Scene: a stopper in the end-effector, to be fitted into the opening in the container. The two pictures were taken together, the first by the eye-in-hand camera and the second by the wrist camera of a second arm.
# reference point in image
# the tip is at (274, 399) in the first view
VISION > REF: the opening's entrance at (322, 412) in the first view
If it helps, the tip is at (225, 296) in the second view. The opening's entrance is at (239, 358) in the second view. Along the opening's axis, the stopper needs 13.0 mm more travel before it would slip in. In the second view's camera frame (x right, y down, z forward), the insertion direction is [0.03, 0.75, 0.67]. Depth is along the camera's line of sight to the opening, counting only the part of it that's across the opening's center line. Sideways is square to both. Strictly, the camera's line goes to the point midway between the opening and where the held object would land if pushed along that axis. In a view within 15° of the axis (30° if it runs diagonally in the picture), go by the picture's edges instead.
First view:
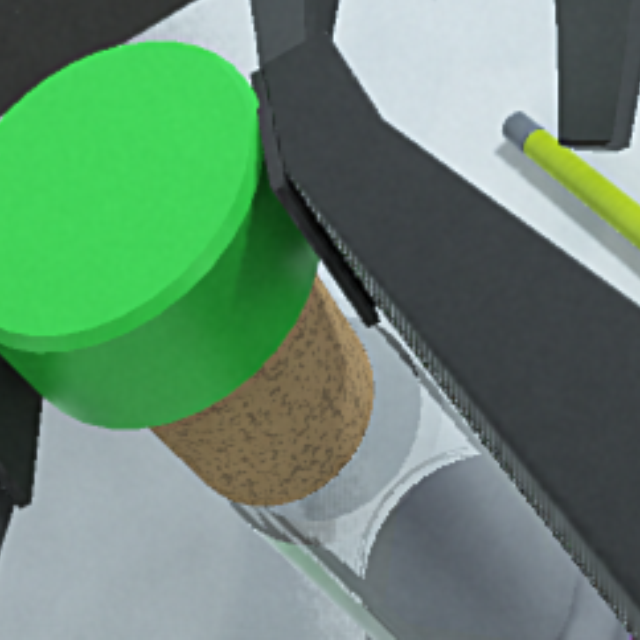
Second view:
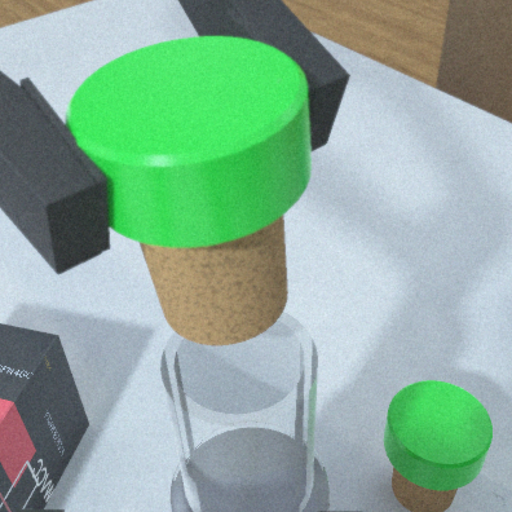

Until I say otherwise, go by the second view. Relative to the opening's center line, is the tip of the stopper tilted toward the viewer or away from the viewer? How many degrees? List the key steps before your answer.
Tip at (225, 296)
30 mm back along its center line: (199, 166)
If it were straight, that would be at (212, 163)
The difference has a component of 1.6 px toward the viewer
At about 3.57 px/mm, that's 1.6 / 3.57 = 0.4 mm
Its back end leans asin(0.4 / 30) = 1° that way, so its tip points away from the viewer
Answer: Away, 1°
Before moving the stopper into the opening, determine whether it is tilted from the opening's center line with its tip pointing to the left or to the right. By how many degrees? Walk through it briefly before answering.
Tip at (225, 296)
30 mm back along its center line: (199, 166)
If it were straight, that would be at (212, 163)
The difference has a component of 12.9 px to the left
At about 6.34 px/mm, that's 12.9 / 6.34 = 2.0 mm
Its back end leans asin(2.0 / 30) = 4° that way, so its tip points to the right
Answer: Right, 4°
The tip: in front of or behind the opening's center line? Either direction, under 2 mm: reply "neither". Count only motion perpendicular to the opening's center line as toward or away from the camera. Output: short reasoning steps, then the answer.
The second view: tip at (225, 296), opening at (239, 358)
The first view: tip at (274, 399), opening at (322, 412)
Let g be the gap along the axis, d the offset away from the second view's camera, and s the offset to the right in the second view
s ≈ -1.7 mm
In the second view it looks 11.9 mm out along the axis: 0.63 g + 0.77 d + 0.01 s = 11.9
In the first view it looks 4.6 mm out along the axis: 0.6 g - 0.45 d + 0.66 s = 4.6
Solving: g = 13.1 mm, d = 4.8 mm
Answer: Behind
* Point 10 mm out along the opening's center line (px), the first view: (284, 372)
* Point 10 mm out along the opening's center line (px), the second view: (236, 324)
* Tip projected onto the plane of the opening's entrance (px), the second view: (229, 341)
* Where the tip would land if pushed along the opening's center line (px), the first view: (325, 453)
